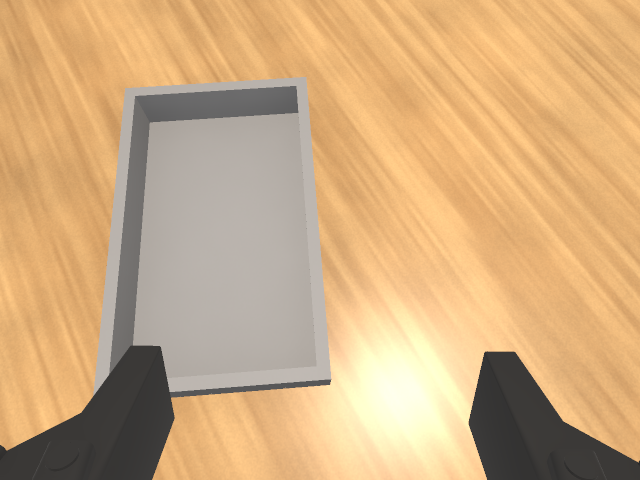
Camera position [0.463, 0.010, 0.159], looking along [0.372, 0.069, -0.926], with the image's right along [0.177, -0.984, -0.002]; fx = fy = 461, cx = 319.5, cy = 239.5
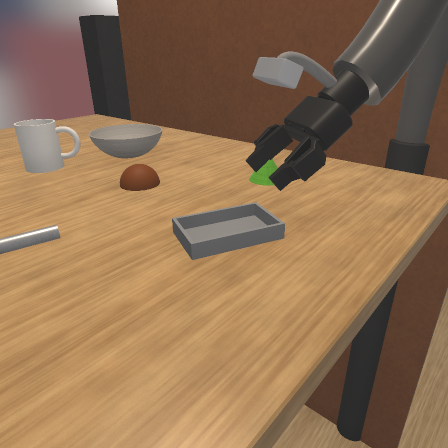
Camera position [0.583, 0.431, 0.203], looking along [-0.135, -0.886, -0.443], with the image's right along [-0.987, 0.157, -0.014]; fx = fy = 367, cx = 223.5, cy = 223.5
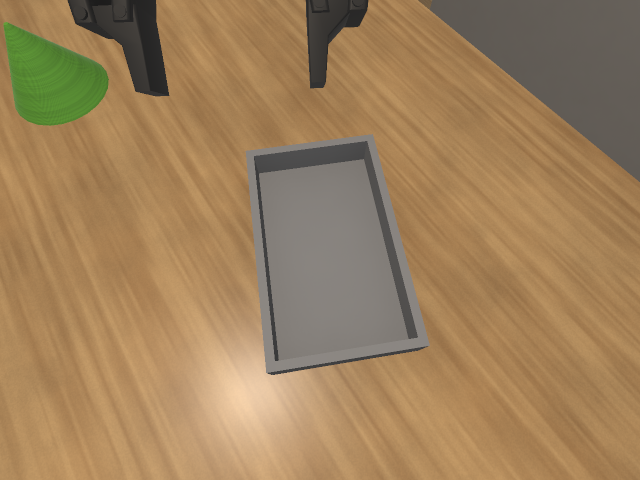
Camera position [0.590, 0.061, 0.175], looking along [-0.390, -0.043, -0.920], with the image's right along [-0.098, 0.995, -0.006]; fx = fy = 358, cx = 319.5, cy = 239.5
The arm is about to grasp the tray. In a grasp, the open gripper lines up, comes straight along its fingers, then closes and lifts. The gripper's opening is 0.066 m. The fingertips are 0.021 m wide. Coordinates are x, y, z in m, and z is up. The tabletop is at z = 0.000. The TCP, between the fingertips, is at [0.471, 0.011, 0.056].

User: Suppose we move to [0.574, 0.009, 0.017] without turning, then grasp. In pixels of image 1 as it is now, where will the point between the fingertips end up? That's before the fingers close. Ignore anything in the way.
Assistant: [374, 114]

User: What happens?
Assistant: It's held firmly, and lifts cleanly.

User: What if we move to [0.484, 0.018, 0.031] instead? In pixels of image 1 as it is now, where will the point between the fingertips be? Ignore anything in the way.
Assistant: [303, 341]
